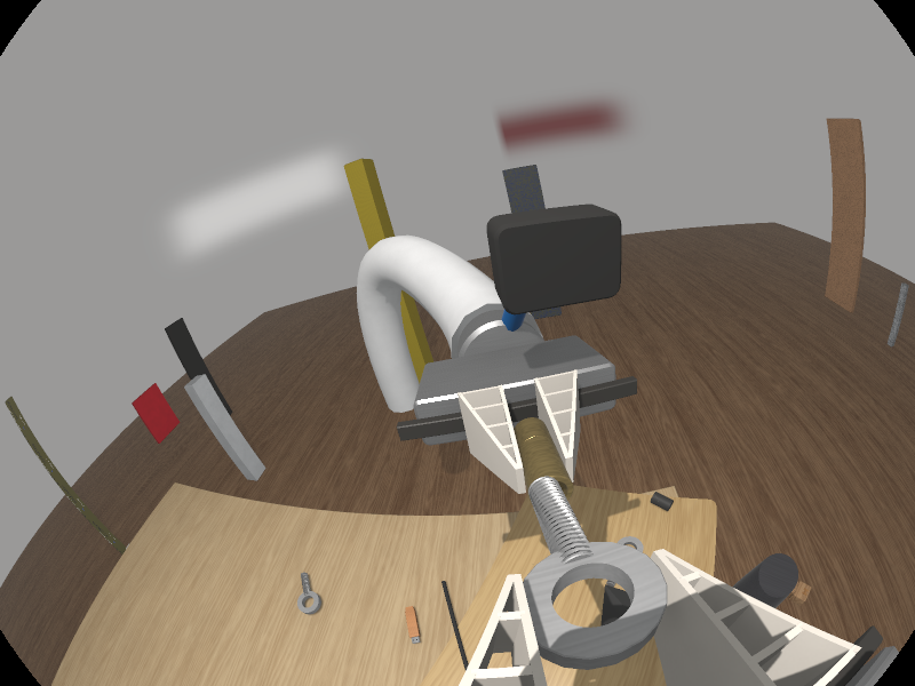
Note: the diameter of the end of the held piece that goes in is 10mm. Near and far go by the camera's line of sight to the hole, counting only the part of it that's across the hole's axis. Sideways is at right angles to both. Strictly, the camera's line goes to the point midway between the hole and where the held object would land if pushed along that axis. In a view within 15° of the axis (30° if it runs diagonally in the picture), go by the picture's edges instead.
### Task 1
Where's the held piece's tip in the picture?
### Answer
(543, 488)
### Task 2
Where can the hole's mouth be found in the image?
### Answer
(552, 493)
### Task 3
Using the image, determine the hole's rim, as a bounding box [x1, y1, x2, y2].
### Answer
[535, 481, 567, 505]
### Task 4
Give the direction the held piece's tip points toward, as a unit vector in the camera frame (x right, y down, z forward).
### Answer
[-0.03, -0.18, 0.98]
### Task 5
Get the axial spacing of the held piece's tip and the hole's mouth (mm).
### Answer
2.1 mm
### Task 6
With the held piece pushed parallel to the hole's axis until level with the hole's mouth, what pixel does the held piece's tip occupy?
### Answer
(541, 484)
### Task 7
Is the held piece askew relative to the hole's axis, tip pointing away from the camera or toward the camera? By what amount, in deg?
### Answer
Away, 4 deg
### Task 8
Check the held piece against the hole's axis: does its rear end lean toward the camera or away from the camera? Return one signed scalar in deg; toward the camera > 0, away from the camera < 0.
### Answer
4
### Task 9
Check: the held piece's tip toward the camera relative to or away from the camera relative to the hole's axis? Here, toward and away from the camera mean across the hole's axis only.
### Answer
Toward
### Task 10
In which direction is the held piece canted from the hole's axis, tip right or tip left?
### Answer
Left
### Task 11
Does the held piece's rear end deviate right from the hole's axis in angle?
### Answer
Yes
